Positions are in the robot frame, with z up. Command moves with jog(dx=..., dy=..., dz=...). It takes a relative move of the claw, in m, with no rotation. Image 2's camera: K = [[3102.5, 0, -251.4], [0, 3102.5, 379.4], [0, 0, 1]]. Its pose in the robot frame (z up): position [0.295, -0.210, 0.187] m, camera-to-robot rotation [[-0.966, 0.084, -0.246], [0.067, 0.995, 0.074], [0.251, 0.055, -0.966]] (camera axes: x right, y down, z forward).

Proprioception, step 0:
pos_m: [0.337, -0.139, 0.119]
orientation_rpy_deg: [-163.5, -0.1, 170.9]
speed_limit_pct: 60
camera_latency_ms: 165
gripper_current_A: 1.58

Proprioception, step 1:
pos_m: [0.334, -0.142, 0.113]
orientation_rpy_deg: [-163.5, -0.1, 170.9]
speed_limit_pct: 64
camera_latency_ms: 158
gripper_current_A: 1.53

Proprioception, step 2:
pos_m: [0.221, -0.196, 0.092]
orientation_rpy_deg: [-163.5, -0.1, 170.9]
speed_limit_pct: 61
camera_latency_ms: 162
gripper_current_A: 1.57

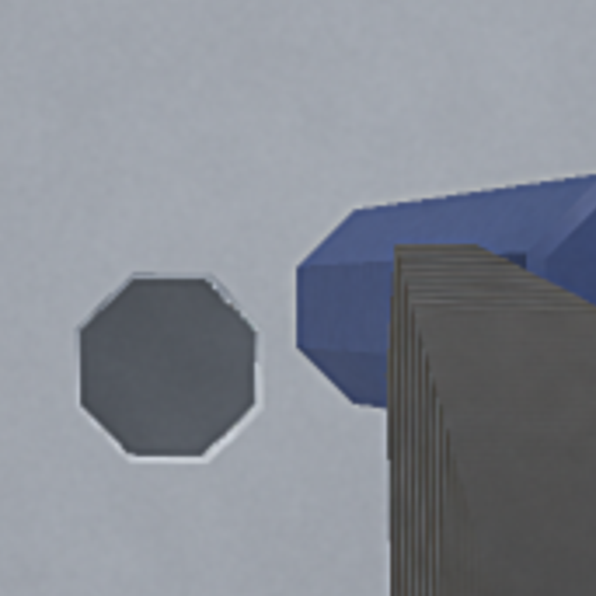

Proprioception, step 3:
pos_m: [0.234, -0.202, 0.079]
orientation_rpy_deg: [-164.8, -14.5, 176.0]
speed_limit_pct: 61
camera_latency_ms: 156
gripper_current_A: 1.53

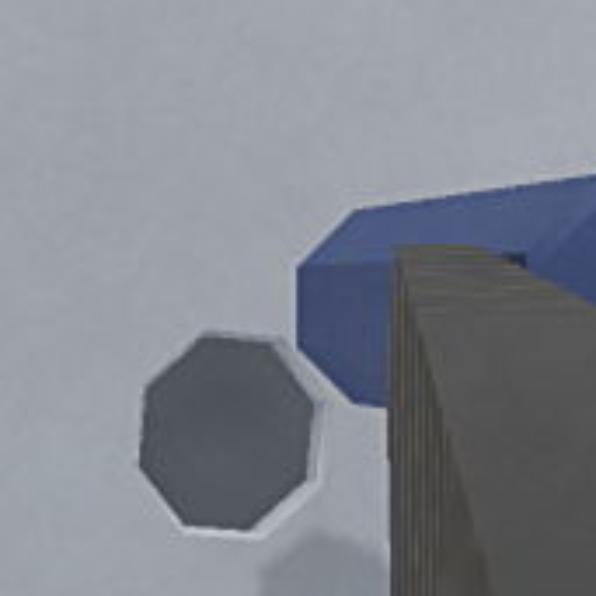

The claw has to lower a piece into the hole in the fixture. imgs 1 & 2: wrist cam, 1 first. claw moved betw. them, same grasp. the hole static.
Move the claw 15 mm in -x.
jog(dx=-0.015, dy=0.000, dz=0.000)
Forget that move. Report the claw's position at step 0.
[0.337, -0.139, 0.119]
